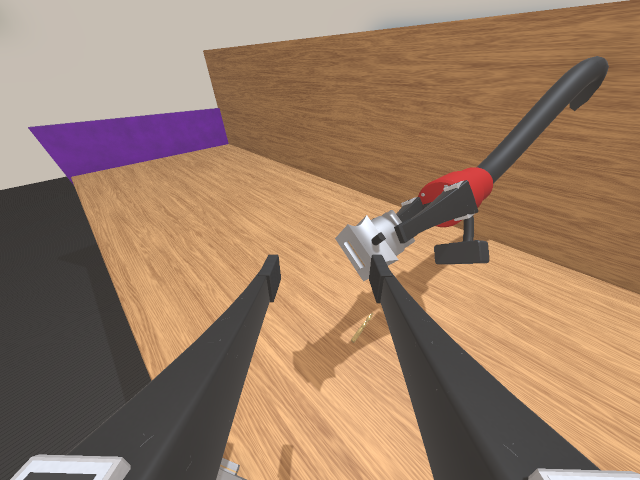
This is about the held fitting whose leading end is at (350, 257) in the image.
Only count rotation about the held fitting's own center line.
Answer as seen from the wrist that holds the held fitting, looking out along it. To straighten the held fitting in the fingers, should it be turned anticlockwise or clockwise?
anticlockwise
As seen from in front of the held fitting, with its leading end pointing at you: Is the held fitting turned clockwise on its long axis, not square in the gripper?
no
